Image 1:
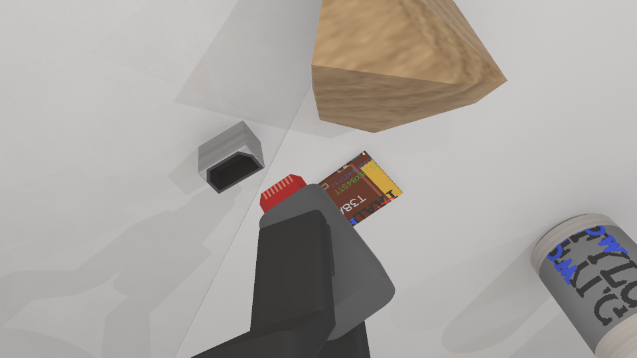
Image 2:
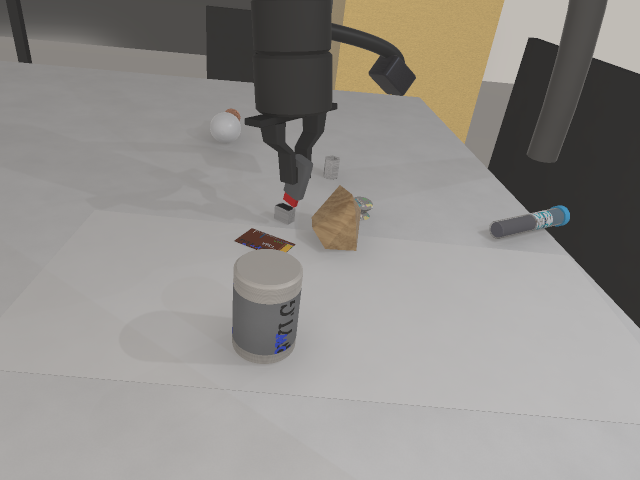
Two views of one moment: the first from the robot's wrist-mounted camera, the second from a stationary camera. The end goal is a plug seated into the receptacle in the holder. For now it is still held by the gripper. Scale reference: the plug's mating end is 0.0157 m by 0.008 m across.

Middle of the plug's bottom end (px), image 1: [281, 191]
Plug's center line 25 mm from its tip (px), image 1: [312, 240]
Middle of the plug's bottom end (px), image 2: [290, 202]
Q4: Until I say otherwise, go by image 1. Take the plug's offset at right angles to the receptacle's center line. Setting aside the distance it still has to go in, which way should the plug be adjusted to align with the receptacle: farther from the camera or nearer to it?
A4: Nearer
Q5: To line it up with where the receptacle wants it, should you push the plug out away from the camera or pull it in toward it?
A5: Pull in
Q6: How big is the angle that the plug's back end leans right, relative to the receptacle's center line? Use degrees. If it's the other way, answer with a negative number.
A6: +13
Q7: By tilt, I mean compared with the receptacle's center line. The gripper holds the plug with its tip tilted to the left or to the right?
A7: The tip is tilted to the left.
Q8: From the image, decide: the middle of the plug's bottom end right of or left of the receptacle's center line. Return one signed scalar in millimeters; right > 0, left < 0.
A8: +15
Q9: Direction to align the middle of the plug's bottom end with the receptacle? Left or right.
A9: Left
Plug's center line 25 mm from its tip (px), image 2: [296, 182]
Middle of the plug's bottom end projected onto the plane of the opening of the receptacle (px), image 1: [276, 167]
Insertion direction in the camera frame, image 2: [-0.10, 0.85, 0.52]
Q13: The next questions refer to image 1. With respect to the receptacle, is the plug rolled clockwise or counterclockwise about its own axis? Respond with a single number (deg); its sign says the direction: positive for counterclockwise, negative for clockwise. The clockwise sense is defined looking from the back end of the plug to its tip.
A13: -5
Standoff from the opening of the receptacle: 13 mm
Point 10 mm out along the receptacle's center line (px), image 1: [233, 190]
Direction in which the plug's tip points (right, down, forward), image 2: [-0.26, 0.72, 0.64]
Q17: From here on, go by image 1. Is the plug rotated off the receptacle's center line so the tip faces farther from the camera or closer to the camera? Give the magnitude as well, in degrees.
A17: 4° farther
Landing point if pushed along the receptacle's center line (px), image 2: [289, 213]
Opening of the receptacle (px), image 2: [285, 206]
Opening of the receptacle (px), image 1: [231, 171]
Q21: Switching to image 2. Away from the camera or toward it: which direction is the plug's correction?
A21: Away from the camera.
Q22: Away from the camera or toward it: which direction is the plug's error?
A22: Toward the camera.
